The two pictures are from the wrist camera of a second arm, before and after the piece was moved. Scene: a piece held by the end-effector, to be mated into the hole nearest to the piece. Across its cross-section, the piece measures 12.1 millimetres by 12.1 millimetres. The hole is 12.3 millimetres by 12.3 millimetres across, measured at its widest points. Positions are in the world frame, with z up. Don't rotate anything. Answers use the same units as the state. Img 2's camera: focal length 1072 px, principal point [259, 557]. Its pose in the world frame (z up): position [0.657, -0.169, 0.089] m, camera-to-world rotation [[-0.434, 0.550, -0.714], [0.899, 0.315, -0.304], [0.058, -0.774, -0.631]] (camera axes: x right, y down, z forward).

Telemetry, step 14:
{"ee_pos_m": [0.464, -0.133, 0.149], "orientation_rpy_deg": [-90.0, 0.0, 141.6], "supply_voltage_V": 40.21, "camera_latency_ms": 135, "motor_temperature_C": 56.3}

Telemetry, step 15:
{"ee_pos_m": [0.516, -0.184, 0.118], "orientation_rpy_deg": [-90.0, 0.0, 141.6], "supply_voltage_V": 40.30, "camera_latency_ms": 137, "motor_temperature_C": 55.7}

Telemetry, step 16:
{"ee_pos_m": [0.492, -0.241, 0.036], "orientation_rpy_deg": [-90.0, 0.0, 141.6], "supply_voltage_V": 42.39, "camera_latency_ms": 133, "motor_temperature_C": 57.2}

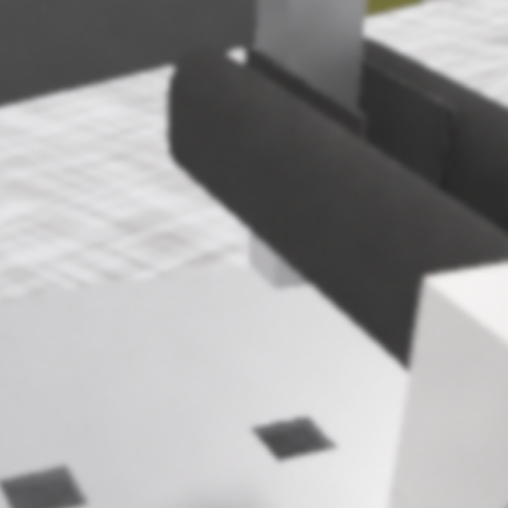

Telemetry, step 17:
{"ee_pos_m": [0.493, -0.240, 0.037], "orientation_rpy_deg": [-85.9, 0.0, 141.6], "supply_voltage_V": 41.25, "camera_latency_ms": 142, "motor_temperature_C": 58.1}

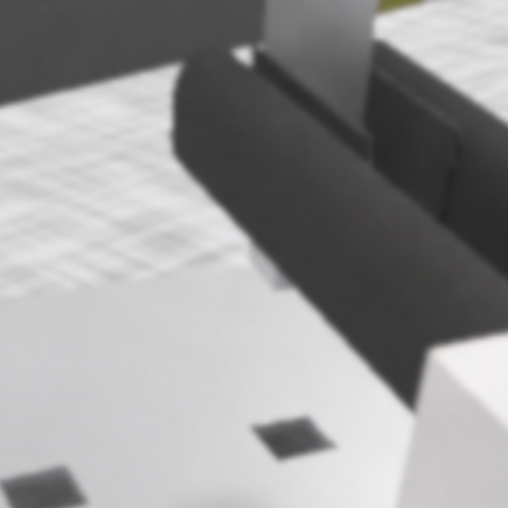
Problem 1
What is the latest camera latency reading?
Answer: 142 ms
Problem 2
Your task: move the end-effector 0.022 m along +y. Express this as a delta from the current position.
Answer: [0.000, 0.022, 0.000]
